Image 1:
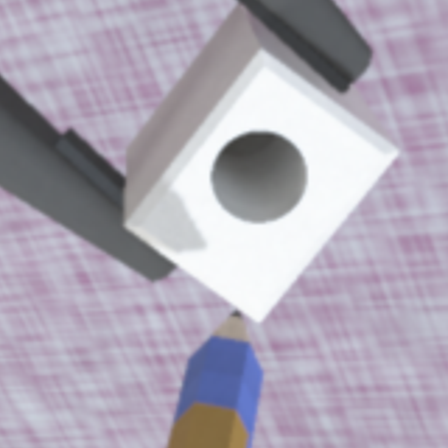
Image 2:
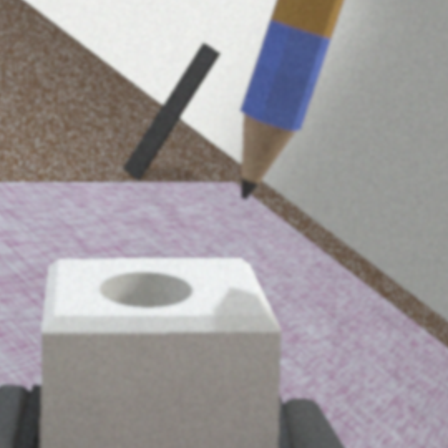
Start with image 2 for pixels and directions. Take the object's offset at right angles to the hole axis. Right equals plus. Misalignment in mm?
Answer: 15 mm
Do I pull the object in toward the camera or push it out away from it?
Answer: Pull it in toward the camera, 9 mm.
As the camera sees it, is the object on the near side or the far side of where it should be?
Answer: the far side
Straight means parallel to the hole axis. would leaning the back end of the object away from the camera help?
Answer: no
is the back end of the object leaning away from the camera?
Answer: yes
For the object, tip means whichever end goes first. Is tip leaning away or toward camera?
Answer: toward
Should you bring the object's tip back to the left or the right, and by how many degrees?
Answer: The right, 16.7°
